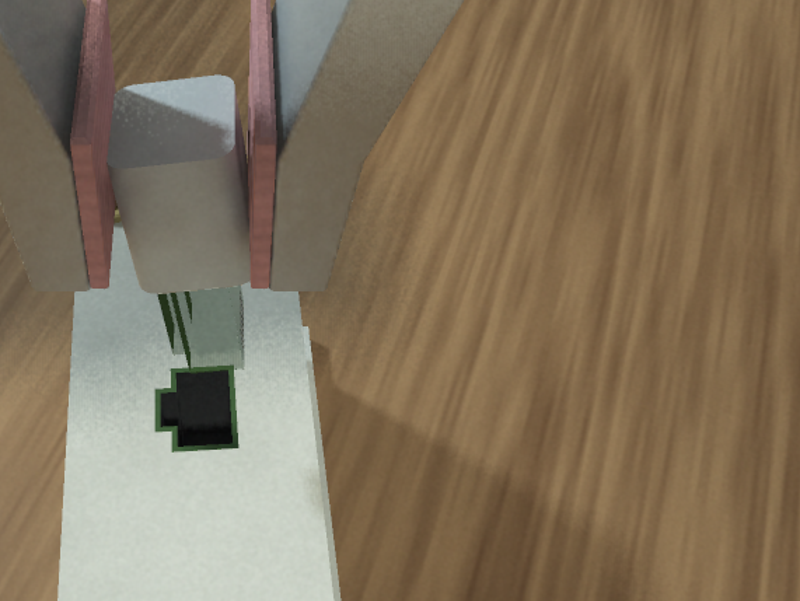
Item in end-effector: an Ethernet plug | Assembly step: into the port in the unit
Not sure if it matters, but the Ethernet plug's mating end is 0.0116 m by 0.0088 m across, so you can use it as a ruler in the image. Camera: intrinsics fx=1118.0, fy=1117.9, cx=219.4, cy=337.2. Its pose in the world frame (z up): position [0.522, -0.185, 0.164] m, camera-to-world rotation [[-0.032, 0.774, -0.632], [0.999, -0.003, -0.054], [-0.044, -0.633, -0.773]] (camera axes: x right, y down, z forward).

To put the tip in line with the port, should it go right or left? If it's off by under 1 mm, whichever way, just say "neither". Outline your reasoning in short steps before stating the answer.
Tip at (217, 337), port at (203, 407)
Gap along the axis ≈ 14.4 mm
Pushed straight in, it lands at (222, 405)
Its miss has a component of 19.1 px right
Scale that way ≈ 7.46 px/mm
Offset = 19.1 / 7.46 = 2.6 mm
Answer: left

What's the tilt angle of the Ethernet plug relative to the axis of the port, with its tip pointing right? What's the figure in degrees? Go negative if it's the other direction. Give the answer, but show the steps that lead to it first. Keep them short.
Tip at (217, 337)
30 mm back along its center line: (176, 144)
If it were straight, that would be at (204, 153)
The difference has a component of 27.2 px left
At about 9.62 px/mm, that's 27.2 / 9.62 = 2.8 mm
Its top leans asin(2.8 / 30) = 5° that way, so its tip points right
Answer: 5

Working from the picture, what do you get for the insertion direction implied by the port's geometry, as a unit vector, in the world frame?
[0.00, 0.00, -1.00]

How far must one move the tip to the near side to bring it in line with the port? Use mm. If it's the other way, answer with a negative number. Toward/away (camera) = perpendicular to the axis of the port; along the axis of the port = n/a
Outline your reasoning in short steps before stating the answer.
Tip at (217, 337), port at (203, 407)
Gap along the axis ≈ 14.4 mm
Pushed straight in, it lands at (222, 405)
Its miss has a component of 0.6 px to the far side
Scale that way ≈ 6.06 px/mm
Offset = 0.6 / 6.06 = 0.1 mm
Answer: 0.1

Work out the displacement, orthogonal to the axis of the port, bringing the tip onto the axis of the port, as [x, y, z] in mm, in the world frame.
[0.4, -2.5, 0.0]

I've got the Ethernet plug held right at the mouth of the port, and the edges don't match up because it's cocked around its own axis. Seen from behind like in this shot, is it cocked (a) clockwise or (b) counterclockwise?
a

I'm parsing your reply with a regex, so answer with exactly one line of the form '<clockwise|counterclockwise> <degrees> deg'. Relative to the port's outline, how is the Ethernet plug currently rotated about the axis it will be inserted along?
clockwise 2 deg

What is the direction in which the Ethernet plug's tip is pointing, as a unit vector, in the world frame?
[0.06, 0.10, -0.99]
